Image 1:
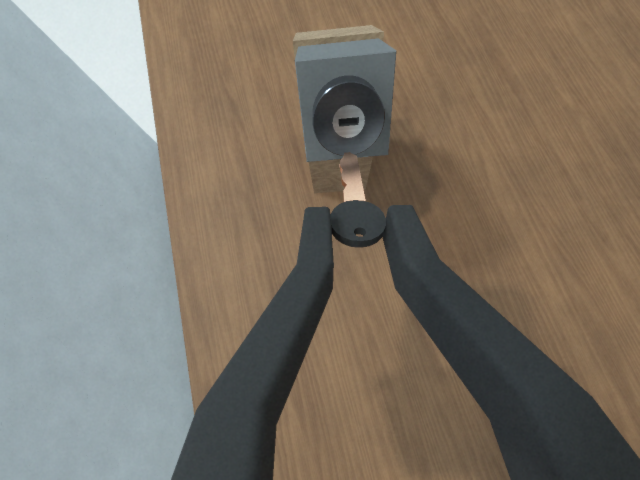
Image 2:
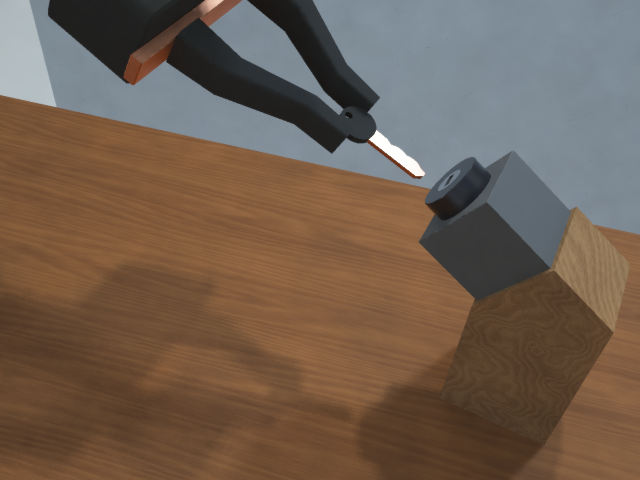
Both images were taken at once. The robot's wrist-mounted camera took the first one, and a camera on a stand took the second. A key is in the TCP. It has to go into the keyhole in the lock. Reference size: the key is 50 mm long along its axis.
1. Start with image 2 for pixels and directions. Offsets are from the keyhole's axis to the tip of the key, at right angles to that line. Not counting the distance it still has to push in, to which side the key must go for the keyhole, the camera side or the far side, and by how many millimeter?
To the camera side, 8.3 mm.
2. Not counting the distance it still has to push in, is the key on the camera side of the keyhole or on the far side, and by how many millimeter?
On the far side, 8.3 mm.
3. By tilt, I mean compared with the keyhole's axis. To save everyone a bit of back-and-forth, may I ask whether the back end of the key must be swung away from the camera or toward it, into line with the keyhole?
Toward
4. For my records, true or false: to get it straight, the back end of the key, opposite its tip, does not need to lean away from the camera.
True
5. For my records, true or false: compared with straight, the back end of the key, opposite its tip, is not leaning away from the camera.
False
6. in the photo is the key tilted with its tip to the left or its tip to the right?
right
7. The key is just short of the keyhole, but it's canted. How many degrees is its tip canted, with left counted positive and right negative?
-8°
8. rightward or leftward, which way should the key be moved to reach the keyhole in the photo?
rightward
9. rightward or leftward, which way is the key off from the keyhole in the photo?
leftward
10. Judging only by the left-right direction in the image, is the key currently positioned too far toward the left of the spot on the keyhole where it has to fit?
Yes
